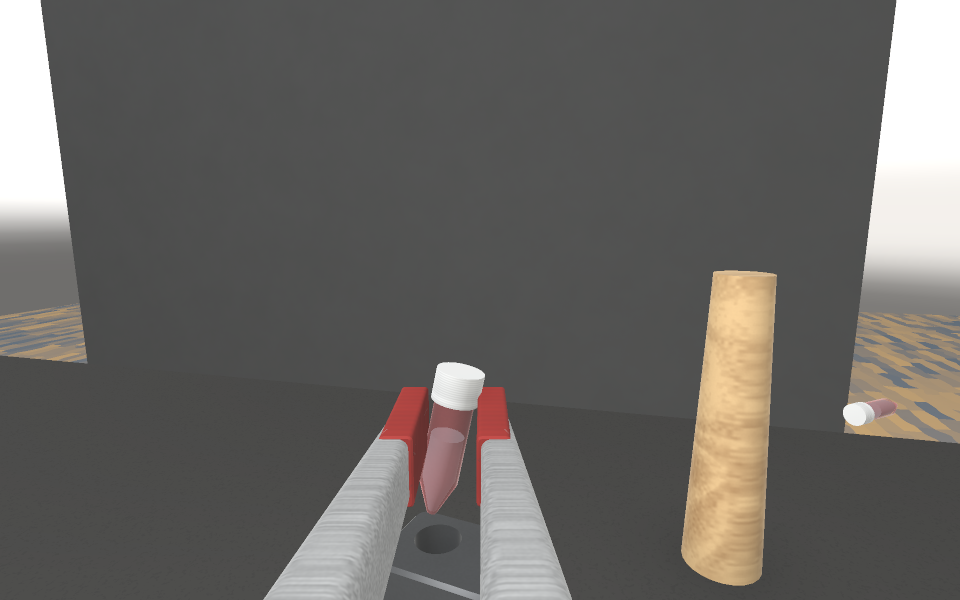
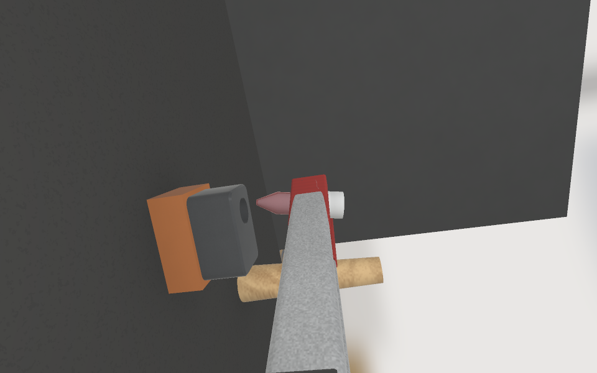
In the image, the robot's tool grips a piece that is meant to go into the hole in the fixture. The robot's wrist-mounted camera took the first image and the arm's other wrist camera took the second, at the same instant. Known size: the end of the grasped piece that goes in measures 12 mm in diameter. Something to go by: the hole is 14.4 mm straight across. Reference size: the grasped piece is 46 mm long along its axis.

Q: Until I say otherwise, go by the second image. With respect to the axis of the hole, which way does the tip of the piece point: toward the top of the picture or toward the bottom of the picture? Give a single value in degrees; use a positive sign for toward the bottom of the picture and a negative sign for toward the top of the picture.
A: -9

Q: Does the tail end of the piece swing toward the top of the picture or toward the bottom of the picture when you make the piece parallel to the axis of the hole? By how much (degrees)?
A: Up, 9°

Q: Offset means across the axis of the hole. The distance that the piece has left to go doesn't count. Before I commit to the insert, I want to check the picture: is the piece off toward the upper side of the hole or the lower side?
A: It's off toward the upper side in the picture.

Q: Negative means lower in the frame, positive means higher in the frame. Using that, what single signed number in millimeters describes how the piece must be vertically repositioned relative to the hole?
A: -3 mm

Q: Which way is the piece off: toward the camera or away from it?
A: Away from the camera, 1 mm.

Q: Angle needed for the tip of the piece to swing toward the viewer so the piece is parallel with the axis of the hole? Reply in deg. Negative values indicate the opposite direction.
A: -7

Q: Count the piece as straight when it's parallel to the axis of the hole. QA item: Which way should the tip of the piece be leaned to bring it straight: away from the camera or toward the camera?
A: The tip should be leaned 7° away from the camera.
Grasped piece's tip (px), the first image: (431, 511)
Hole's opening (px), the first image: (438, 538)
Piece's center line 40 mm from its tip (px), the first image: (457, 389)
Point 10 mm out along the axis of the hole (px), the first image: (437, 508)
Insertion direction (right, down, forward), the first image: [0.00, 0.99, 0.16]
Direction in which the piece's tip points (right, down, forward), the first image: [-0.20, 0.97, 0.16]
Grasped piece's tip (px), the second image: (256, 202)
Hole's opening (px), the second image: (244, 210)
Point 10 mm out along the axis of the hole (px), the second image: (262, 208)
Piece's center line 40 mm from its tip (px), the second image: (331, 204)
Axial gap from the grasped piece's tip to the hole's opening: 7 mm
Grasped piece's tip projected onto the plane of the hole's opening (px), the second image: (244, 204)
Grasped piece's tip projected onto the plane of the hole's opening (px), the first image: (432, 532)
